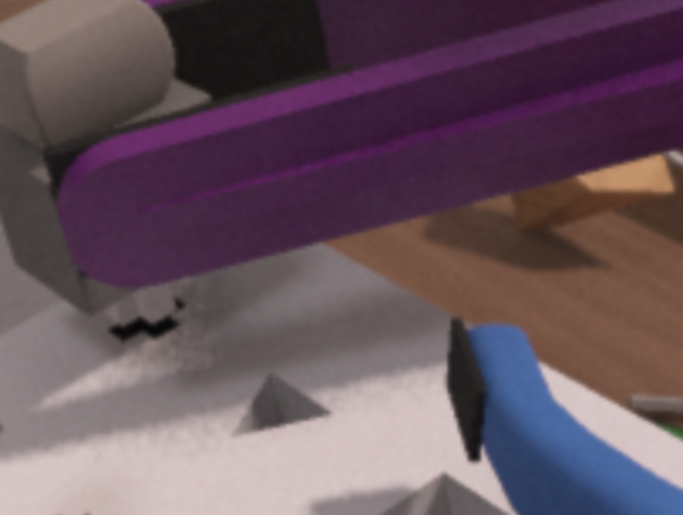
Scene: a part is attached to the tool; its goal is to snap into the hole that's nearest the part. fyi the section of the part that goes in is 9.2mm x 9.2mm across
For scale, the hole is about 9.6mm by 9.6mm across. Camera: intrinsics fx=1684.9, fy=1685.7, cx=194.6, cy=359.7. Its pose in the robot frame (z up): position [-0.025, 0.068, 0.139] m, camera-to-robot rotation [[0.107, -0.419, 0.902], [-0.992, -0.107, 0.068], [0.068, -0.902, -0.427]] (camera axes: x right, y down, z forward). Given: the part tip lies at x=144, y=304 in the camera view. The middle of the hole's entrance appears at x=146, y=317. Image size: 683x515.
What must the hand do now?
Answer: It's lined up and straight, so push it straight in.
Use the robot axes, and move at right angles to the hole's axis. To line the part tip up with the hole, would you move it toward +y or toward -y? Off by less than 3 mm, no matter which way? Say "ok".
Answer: ok
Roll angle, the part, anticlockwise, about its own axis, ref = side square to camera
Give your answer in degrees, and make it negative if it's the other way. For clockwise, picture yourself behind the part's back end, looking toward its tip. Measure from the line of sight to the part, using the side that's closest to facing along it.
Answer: 24.6
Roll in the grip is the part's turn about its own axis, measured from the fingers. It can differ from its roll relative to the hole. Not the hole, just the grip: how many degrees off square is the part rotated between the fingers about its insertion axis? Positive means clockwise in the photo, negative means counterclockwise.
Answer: -27.6°
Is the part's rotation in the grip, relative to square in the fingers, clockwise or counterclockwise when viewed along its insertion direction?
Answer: Counterclockwise
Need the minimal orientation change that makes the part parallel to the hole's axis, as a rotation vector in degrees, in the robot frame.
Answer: [0, 0, 0]
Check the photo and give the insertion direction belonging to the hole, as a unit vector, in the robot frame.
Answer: [0.22, -0.26, -0.94]
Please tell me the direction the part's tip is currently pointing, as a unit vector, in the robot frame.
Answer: [0.22, -0.26, -0.94]
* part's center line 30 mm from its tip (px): x=81, y=88
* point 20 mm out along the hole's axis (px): x=107, y=180
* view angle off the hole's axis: 56.3°
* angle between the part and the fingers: 89.5°
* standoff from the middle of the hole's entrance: 2.1 mm
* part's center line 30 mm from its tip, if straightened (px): x=83, y=88
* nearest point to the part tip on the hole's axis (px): x=143, y=304
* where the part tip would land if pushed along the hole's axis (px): x=148, y=317
